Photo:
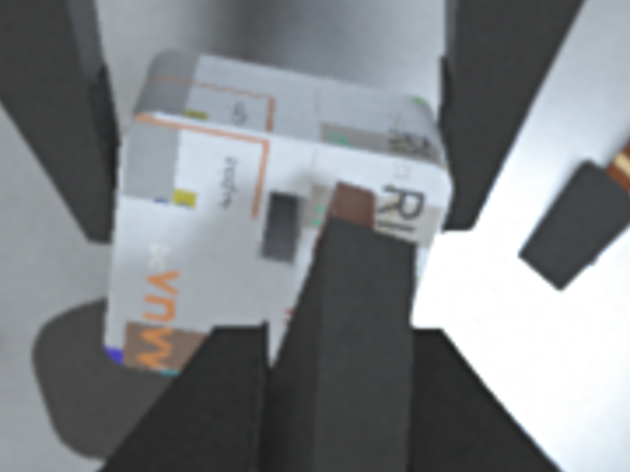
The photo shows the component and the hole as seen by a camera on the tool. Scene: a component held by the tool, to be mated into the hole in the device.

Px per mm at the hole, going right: 8.3
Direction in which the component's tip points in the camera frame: [0.01, -0.60, 0.80]
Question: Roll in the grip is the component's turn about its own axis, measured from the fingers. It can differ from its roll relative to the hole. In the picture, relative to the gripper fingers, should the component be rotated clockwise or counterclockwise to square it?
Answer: It should be rotated counterclockwise.
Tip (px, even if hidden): (343, 220)
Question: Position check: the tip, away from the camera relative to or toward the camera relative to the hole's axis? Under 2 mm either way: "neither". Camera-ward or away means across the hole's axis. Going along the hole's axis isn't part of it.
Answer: Toward
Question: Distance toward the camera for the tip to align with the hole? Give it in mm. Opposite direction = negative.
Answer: -7.8
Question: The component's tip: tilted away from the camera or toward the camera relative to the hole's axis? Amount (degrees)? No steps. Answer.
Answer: Toward, 1°
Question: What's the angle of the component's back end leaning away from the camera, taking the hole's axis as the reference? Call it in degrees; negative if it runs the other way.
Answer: 1
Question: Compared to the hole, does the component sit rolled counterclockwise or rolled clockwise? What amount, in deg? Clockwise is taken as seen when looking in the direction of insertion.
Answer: Clockwise, 7°
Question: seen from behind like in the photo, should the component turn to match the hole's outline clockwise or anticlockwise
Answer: anticlockwise
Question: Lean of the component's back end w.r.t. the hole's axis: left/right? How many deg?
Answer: Left, 2°
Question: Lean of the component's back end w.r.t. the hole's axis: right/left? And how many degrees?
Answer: Left, 2°
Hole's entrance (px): (282, 229)
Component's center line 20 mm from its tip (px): (336, 328)
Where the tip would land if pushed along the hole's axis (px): (341, 172)
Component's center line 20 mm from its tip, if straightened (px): (346, 325)
